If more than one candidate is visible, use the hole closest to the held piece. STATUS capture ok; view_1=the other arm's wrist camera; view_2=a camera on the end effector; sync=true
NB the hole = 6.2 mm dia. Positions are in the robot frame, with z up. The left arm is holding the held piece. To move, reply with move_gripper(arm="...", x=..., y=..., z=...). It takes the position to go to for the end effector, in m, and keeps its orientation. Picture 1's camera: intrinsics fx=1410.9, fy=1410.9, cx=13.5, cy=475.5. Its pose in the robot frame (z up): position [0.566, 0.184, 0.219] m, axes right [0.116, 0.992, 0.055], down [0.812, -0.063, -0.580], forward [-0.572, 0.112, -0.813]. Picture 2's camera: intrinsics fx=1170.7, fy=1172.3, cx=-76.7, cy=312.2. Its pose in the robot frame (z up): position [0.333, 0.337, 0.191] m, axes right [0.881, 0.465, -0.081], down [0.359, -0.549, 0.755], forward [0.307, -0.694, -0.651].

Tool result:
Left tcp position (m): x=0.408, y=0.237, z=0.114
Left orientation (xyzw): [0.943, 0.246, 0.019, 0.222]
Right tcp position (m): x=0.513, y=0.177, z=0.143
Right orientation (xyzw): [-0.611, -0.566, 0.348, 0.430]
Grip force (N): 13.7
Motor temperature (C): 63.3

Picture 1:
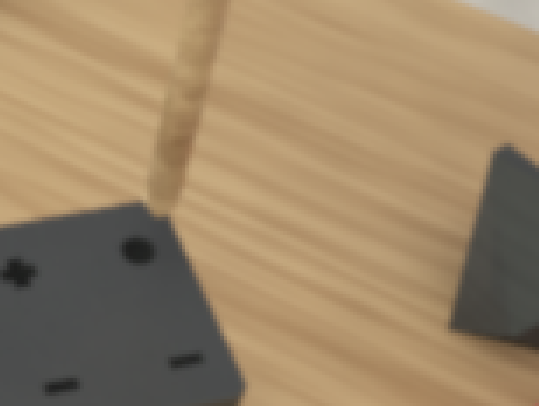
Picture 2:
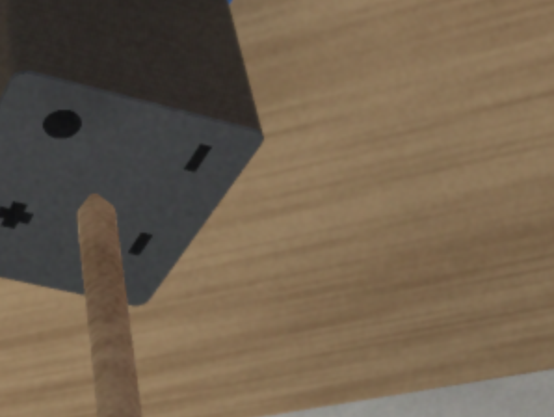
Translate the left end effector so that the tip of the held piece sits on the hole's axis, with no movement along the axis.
move_gripper(arm="left", x=0.404, y=0.237, z=0.114)
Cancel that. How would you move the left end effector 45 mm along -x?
move_gripper(arm="left", x=0.363, y=0.237, z=0.114)
